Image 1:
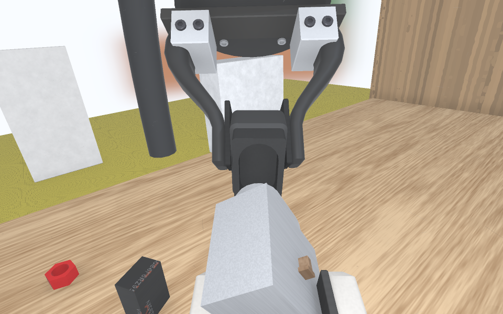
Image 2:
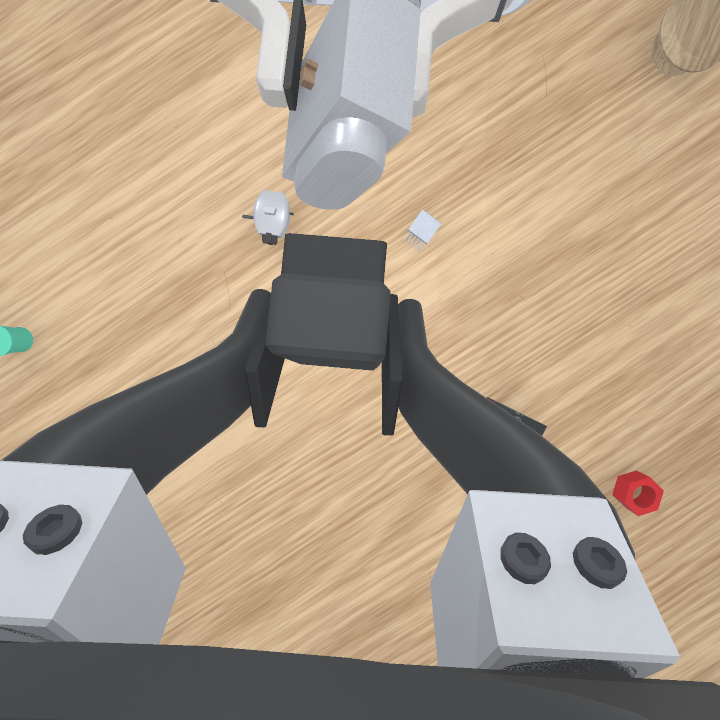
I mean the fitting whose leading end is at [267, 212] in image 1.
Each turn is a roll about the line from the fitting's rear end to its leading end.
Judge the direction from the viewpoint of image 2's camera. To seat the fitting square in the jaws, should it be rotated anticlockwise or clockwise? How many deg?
Anticlockwise, 30 degrees

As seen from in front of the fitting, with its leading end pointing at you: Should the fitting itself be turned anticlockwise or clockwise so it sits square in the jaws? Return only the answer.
Anticlockwise
